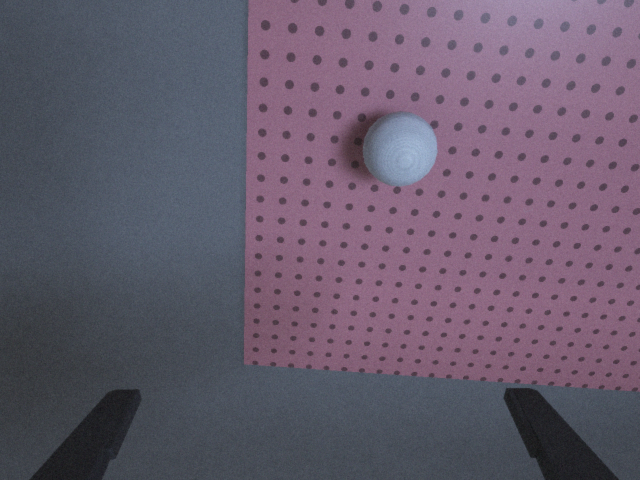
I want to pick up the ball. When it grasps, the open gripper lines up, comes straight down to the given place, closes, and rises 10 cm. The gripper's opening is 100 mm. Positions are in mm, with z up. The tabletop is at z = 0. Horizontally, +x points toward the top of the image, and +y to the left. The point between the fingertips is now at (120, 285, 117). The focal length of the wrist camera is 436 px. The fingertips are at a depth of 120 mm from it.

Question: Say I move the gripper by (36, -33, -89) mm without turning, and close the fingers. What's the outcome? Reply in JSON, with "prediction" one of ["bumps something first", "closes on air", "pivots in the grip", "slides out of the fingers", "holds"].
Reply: {"prediction": "slides out of the fingers"}
